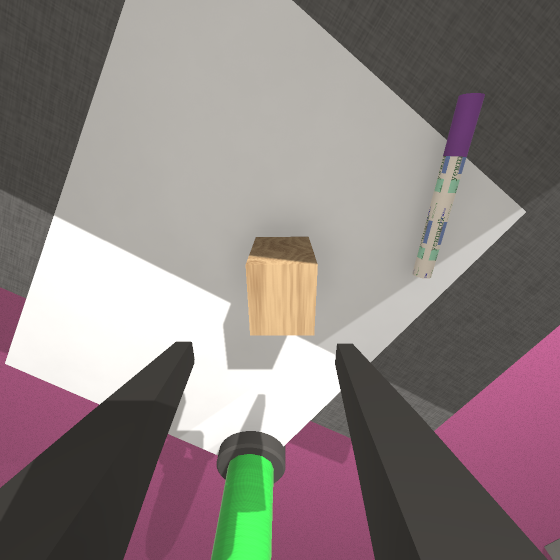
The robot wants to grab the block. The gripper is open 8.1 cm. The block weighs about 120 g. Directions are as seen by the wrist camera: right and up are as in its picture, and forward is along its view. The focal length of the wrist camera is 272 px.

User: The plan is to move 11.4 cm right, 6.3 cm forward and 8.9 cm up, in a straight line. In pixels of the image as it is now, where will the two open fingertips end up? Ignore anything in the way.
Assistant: (361, 219) and (463, 219)

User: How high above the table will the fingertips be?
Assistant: 2.3 cm

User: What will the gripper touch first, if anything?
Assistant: The block

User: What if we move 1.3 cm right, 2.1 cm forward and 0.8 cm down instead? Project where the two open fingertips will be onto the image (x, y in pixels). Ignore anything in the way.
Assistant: (224, 354) and (349, 356)

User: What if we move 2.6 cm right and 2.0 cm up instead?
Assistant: (238, 315) and (381, 316)

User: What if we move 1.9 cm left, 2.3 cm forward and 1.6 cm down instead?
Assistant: (174, 366) and (299, 367)

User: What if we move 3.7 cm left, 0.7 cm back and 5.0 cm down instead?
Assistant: (122, 446) and (270, 448)
